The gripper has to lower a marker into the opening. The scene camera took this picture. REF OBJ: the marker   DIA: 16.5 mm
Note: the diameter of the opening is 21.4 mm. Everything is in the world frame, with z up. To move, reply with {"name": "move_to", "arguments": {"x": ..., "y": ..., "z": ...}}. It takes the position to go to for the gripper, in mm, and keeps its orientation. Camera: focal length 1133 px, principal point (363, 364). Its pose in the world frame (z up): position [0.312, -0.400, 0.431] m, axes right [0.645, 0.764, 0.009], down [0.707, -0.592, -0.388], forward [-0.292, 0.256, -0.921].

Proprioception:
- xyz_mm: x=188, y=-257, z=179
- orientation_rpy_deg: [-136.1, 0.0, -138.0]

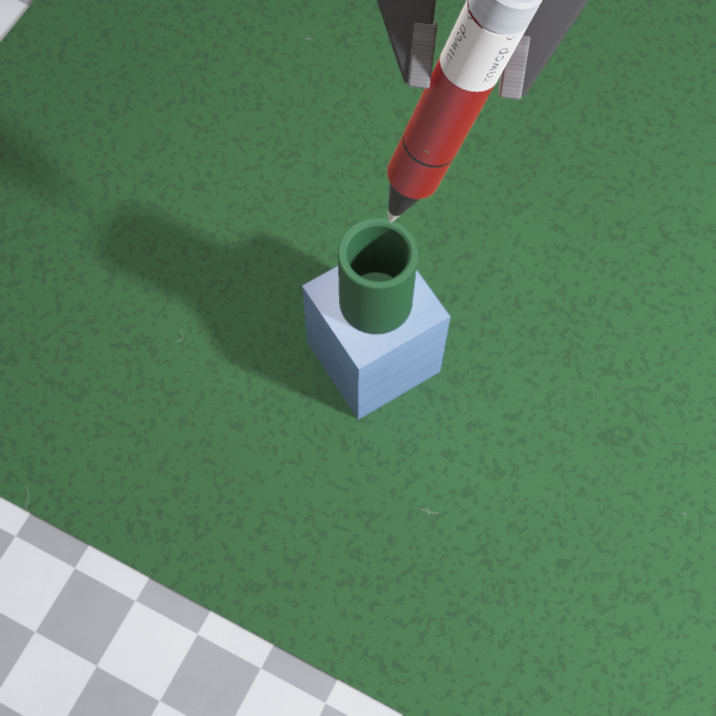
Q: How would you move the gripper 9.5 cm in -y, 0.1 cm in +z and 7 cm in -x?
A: {"name": "move_to", "arguments": {"x": 118, "y": -352, "z": 180}}

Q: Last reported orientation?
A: [-136.1, 0.0, -138.0]

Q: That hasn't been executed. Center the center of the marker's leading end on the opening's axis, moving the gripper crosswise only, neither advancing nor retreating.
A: {"name": "move_to", "arguments": {"x": 186, "y": -260, "z": 179}}
